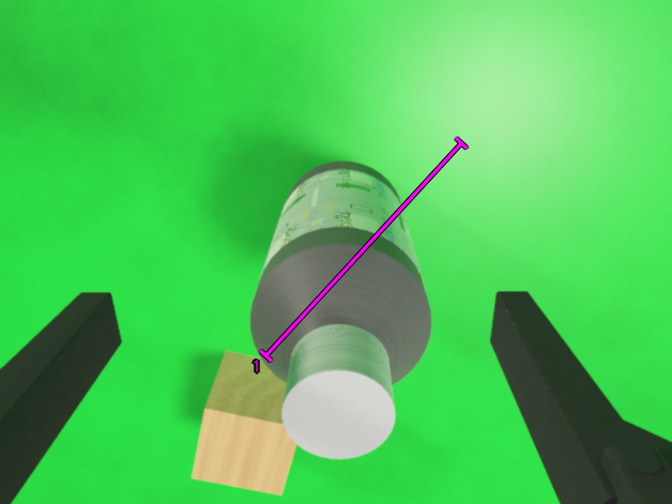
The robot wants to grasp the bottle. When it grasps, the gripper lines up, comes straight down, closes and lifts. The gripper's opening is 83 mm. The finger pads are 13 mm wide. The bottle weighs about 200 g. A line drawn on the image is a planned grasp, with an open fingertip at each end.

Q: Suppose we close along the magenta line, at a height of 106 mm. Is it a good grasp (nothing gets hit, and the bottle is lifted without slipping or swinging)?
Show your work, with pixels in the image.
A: Open fingertips: (265, 355) and (461, 143)
Way in: a finger hits the bottle at (281, 368).
Answer: No.
